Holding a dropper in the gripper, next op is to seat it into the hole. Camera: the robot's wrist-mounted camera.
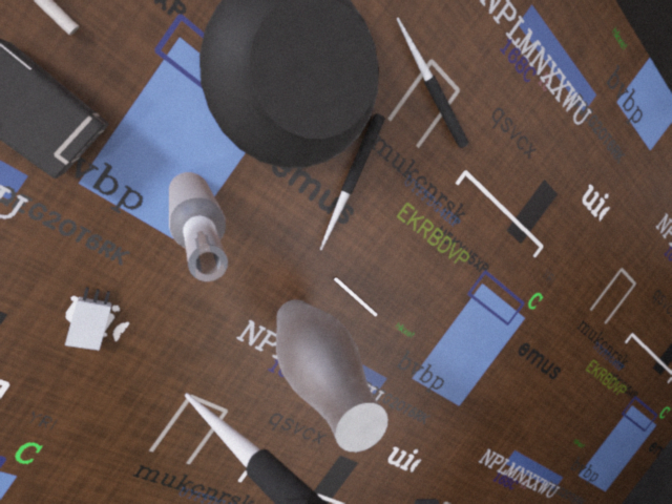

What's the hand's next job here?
Tilt the dropper's tail end 23° left, pivoting on its tip. Shift the dropper 1.07 cm right and 3.98 cm to the near side. Then push it straight in.
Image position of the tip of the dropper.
(186, 394)
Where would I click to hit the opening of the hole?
(208, 263)
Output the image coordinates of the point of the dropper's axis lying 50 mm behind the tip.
(287, 490)
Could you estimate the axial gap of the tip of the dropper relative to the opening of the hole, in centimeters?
0.24 cm
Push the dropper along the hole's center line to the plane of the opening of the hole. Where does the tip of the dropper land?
(186, 390)
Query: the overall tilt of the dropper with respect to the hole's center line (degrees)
23°
